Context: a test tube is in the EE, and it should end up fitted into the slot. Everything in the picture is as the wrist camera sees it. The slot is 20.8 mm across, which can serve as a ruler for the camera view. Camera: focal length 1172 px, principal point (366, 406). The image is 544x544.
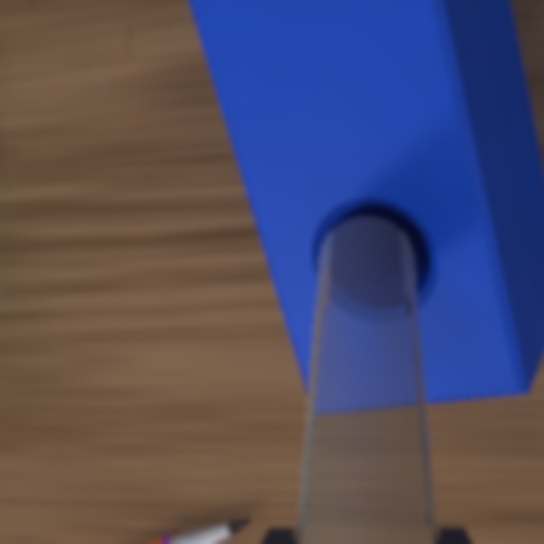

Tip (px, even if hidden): (366, 258)
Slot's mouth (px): (374, 261)
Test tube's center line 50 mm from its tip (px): (366, 397)
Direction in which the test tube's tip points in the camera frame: [0.00, -0.51, 0.86]
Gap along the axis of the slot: 4.9 mm
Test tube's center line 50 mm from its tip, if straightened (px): (268, 379)
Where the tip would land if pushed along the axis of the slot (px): (374, 249)

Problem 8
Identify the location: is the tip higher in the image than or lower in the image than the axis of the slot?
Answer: Higher

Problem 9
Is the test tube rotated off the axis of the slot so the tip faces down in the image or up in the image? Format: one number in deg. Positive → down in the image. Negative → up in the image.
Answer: -2

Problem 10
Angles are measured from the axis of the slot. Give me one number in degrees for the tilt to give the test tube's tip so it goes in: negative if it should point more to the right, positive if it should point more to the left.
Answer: -17°

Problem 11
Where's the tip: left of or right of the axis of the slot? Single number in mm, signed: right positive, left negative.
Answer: 0.0
